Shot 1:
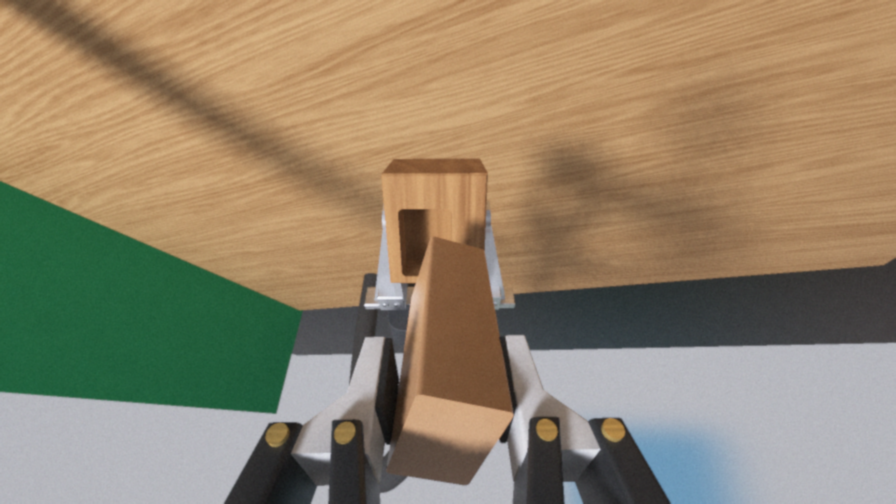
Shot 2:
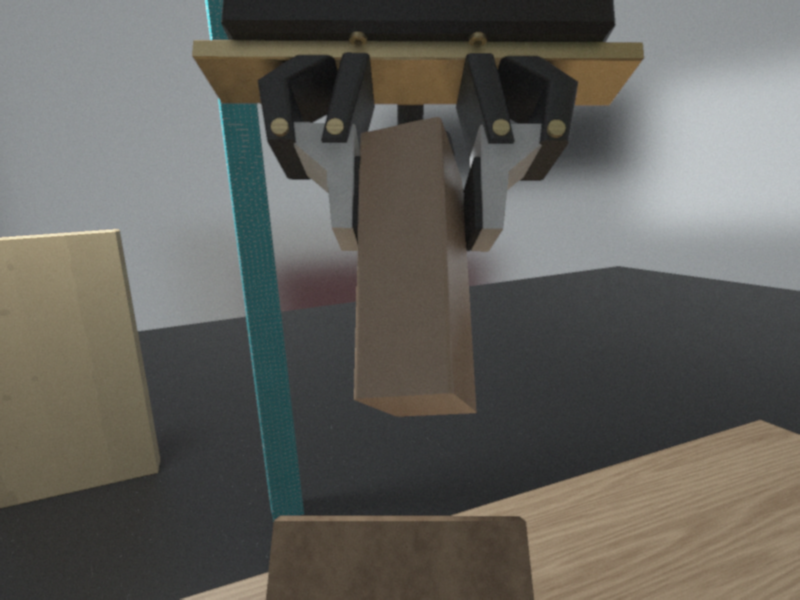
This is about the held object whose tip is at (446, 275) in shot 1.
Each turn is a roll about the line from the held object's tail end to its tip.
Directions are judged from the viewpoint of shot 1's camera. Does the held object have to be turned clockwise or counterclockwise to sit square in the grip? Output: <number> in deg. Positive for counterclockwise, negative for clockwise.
17
